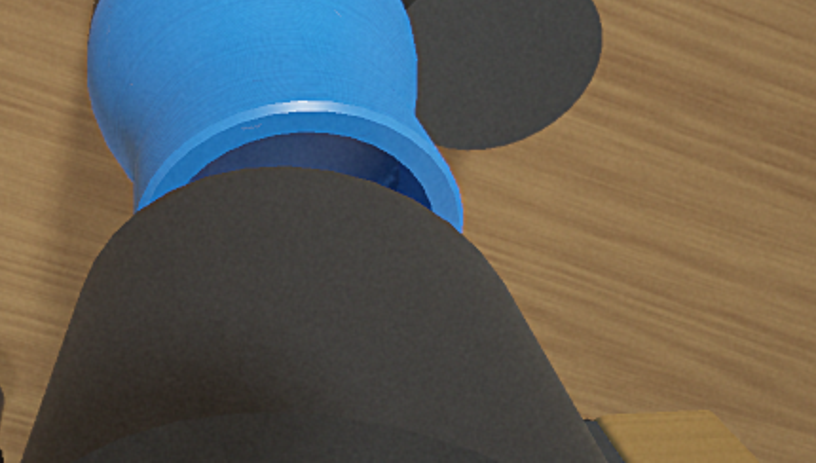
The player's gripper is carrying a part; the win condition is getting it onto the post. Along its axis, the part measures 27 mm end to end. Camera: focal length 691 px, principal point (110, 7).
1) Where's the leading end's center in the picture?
(287, 365)
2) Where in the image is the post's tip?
(296, 244)
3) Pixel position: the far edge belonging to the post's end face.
(323, 352)
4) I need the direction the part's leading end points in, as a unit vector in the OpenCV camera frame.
[0.18, -0.25, 0.95]
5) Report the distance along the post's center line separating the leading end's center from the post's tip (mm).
13
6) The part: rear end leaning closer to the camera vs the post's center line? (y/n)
yes
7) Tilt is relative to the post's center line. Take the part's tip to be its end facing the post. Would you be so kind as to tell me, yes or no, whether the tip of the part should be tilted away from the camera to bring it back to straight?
No
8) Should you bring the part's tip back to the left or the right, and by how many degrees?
The left, 5°
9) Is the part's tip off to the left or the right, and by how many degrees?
The right, 5°
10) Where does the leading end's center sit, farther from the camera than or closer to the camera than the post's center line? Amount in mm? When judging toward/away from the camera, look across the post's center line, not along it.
2 mm farther
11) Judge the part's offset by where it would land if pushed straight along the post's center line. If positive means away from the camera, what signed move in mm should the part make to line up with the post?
-2 mm
